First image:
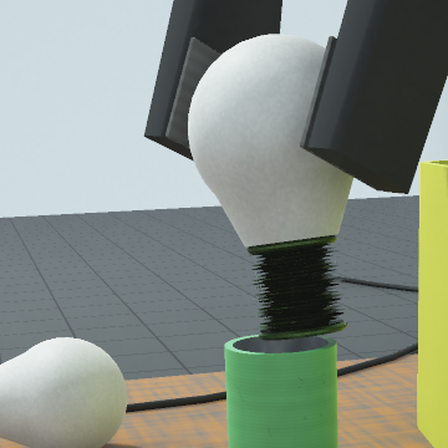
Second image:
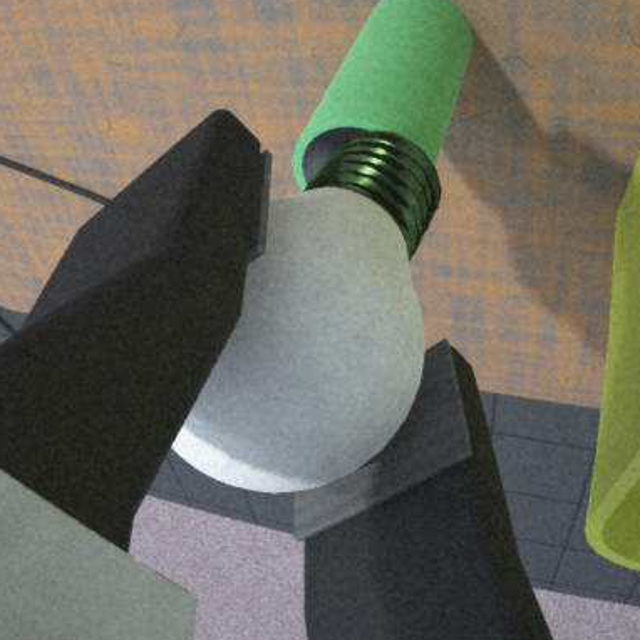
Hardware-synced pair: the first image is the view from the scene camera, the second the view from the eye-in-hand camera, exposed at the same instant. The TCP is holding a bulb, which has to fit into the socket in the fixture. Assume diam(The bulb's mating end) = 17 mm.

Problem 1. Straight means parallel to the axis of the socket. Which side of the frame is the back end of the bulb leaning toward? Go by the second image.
Left
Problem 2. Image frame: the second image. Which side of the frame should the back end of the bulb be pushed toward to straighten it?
Right
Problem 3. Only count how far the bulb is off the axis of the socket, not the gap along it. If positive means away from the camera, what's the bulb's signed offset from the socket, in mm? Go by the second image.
-3 mm
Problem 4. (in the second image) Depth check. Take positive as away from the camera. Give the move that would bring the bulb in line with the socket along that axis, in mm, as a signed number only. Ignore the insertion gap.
+3
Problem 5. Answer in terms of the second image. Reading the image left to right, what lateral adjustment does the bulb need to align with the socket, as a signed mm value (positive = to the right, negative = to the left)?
-4 mm
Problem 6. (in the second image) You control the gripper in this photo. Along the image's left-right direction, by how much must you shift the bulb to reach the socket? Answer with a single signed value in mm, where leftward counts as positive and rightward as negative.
+4 mm
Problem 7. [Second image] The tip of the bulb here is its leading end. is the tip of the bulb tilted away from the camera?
yes
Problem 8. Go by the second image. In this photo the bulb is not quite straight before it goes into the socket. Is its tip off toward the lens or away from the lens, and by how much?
Away from the lens, 5°
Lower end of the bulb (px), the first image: (303, 333)
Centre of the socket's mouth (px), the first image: (280, 343)
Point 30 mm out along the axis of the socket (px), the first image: (275, 174)
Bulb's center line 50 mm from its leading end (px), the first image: (267, 51)
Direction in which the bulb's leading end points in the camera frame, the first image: [0.13, 0.97, 0.18]
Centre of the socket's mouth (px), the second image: (358, 176)
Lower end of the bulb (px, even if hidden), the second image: (386, 180)
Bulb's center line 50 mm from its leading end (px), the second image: (219, 432)
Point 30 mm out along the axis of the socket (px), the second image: (291, 326)
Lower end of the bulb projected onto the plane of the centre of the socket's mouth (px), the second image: (388, 175)
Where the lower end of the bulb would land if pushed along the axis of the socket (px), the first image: (303, 340)
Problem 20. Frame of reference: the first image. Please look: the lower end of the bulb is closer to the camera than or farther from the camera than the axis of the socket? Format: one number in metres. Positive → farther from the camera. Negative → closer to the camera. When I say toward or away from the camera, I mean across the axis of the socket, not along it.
0.002
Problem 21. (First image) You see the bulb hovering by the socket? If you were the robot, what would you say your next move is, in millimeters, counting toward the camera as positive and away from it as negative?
+2 mm
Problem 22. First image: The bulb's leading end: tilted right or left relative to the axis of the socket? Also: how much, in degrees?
Right, 6°
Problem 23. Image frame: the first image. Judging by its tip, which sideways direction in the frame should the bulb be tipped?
Left
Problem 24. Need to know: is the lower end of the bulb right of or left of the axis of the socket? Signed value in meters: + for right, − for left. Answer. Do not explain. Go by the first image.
0.004
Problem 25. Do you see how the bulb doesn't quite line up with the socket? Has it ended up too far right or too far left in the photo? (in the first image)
It's ended up too far right.
